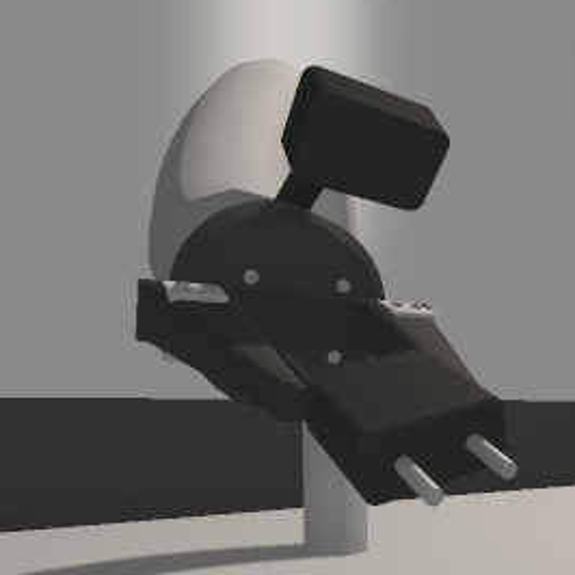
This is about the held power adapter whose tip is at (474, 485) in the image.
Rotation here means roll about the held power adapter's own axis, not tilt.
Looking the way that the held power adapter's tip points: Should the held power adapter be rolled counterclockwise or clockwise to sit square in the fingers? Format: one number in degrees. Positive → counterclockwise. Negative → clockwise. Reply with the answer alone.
+16
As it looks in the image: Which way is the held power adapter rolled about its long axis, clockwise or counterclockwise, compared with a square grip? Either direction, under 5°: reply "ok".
counterclockwise
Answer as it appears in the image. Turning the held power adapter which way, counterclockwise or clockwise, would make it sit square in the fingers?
clockwise
